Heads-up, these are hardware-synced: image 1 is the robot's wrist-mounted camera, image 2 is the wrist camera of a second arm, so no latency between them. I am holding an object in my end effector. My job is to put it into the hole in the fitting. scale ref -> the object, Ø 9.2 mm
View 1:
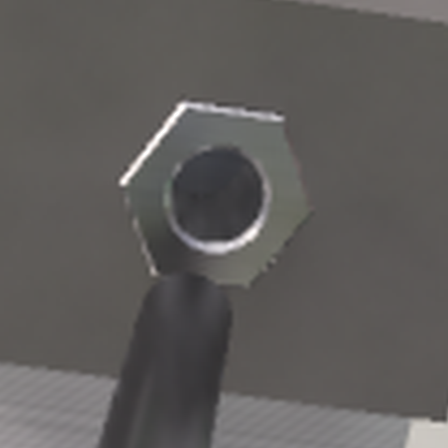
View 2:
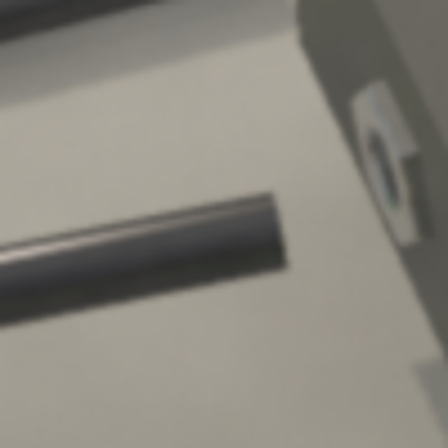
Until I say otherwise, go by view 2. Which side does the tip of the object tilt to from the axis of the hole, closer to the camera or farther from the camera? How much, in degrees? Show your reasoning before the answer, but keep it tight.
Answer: If it were straight, the object would be seen about 82° from end-on
It's seen about 86° from end-on
Its tail end leans 86 - 82 = 4° farther from the camera, so its tip points closer to the camera
=> closer, 4 degrees
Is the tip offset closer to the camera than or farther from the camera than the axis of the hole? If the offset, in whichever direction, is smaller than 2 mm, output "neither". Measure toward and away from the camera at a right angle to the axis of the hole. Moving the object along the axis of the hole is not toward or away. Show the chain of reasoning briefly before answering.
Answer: View 2: tip at (280, 230), hole at (382, 168)
View 1: tip at (185, 318), hole at (217, 198)
Let g be the gap along the axis, d the offset away from view 2's camera, and s the offset downward in view 2
s ≈ 3.0 mm
In view 2 it looks 13.2 mm out along the axis: 0.98 g + 0.2 d = 13.2
In view 1 it looks -6.6 mm across the axis (right is positive): -0.88 d + 0.47 s = -6.6
Solving: g = 11.6 mm, d = 9.1 mm
=> farther
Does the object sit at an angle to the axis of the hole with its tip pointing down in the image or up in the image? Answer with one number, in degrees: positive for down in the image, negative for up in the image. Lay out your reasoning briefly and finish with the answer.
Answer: Tip at (280, 230)
20 mm back along its center line: (104, 266)
If it were straight, that would be at (109, 286)
The difference has a component of 20.5 px up in the image
At about 9.0 px/mm, that's 20.5 / 9.0 = 2.3 mm
Its tail end leans asin(2.3 / 20) = 7° that way, so its tip points down in the image
=> 7
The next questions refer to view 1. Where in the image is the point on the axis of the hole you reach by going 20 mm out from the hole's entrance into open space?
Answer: (235, 251)
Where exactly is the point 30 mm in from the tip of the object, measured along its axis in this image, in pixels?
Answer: (162, 415)
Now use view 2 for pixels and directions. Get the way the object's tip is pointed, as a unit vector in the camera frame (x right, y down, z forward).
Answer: [0.97, -0.19, 0.15]
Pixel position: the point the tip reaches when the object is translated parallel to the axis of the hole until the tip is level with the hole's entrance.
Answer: (375, 199)
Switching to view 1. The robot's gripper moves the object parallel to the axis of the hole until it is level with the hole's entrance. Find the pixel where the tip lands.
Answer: (178, 285)
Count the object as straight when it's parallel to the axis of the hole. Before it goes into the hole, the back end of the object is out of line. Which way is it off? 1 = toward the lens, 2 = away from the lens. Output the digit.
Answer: 1
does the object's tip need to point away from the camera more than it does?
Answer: no
